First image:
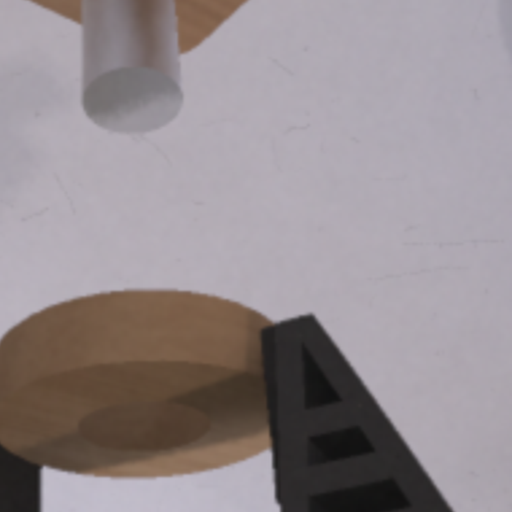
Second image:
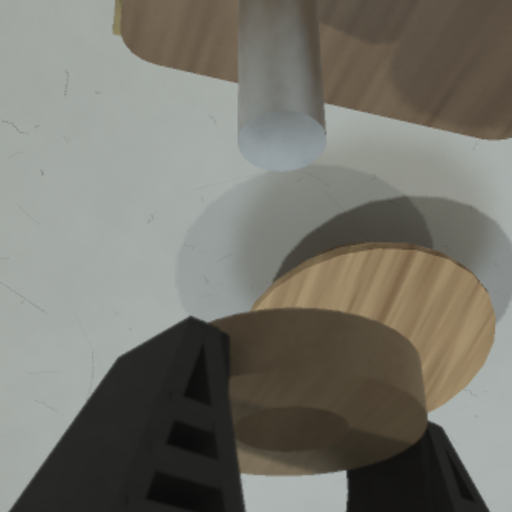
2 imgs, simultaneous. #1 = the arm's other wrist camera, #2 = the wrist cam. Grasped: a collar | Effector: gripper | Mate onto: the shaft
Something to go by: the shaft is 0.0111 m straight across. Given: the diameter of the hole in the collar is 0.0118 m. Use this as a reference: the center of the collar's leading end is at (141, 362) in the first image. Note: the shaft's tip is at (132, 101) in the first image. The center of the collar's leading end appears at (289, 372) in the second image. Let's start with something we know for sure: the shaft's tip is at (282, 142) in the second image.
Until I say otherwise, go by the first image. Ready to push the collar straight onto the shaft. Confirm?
Yes. It's lined up and straight, so guide it straight on.
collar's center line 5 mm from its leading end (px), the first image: (143, 413)
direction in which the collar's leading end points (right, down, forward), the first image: [-0.01, -0.85, 0.53]
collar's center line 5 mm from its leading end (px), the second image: (290, 417)
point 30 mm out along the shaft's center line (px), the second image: (288, 357)
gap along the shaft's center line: 31.8 mm
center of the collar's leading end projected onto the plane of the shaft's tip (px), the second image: (282, 142)
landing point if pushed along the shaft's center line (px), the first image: (132, 101)
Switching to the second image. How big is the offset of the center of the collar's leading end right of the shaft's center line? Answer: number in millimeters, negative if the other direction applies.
0.0
